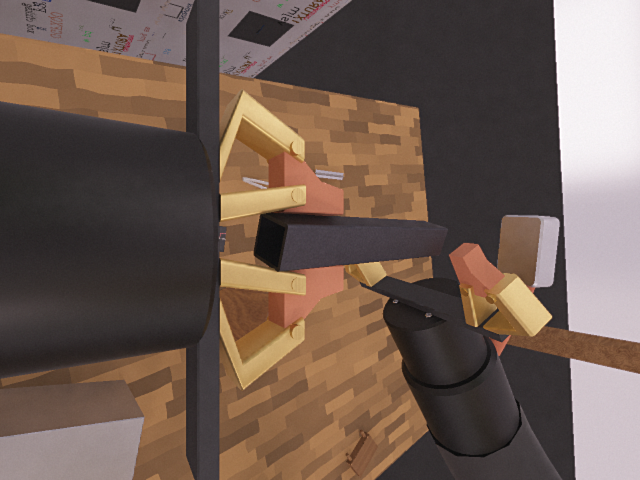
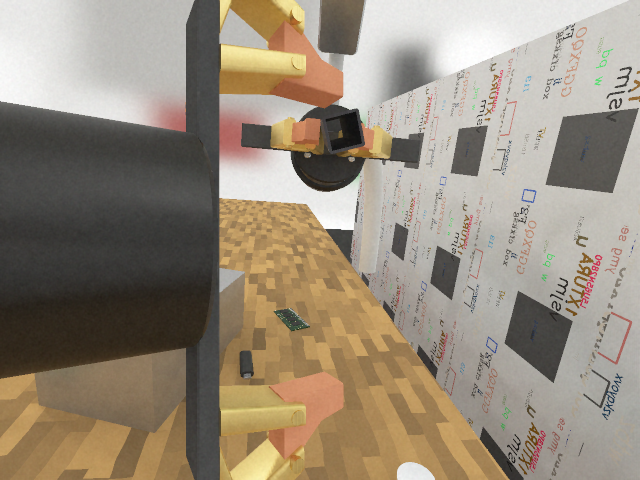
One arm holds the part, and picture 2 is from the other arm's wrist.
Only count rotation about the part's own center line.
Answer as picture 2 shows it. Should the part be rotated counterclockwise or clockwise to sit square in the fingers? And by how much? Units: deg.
19 degrees clockwise

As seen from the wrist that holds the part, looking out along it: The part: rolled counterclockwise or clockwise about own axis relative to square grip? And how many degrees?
19 degrees clockwise
